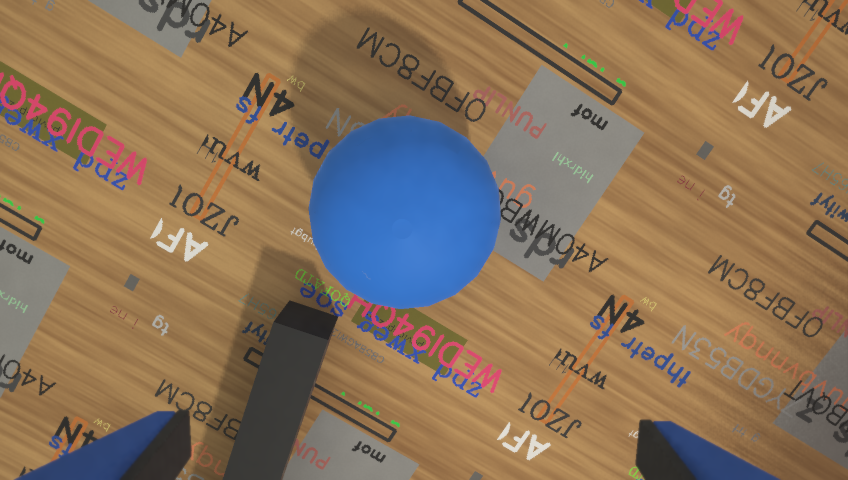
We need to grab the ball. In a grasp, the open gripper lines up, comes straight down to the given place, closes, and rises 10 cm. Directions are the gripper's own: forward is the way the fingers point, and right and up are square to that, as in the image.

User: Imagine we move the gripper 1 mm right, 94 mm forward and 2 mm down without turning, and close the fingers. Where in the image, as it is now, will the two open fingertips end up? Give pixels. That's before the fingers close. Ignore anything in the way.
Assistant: (298, 299) and (542, 304)

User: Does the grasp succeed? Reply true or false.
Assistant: false
